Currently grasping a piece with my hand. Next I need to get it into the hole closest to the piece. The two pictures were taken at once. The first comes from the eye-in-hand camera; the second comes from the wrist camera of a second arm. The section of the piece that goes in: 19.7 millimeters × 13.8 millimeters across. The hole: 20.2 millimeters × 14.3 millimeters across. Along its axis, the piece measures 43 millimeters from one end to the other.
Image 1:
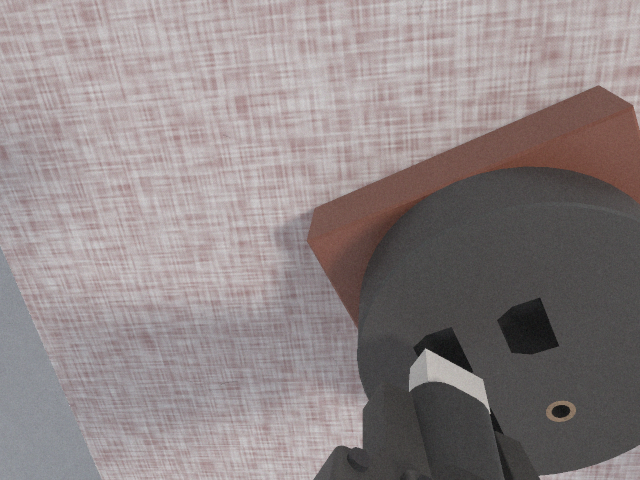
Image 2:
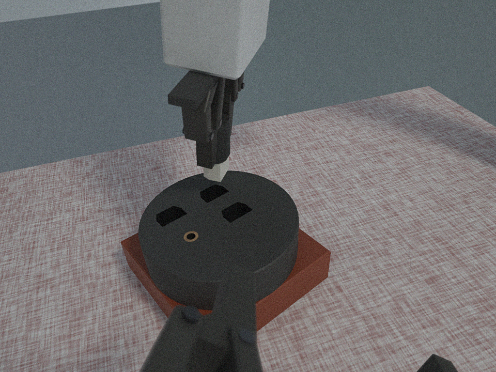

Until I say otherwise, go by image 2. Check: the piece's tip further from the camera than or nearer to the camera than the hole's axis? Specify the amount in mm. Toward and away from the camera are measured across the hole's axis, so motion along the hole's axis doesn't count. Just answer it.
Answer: further, 2.6 mm

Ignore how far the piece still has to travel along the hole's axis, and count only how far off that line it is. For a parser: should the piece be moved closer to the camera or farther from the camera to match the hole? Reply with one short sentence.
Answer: It should be moved closer to the camera.

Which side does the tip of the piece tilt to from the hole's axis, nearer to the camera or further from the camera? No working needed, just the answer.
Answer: nearer

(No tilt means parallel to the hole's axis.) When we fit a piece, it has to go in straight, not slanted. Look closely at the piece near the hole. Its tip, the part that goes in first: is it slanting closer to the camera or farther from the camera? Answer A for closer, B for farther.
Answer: A

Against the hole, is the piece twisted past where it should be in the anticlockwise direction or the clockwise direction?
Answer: anticlockwise

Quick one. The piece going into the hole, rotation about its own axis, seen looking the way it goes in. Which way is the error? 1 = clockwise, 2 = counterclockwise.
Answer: 2

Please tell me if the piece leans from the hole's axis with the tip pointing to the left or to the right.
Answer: left

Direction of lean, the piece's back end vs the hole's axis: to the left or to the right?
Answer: right
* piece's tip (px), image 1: (441, 379)
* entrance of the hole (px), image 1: (441, 356)
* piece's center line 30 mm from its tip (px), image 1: (449, 455)
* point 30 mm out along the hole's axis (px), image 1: (453, 427)
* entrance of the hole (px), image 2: (212, 192)
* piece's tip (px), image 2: (216, 173)
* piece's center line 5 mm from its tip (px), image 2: (215, 167)
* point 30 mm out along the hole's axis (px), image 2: (208, 159)
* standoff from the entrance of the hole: 15.6 mm
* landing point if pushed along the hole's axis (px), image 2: (218, 189)
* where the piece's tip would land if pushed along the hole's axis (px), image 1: (436, 345)
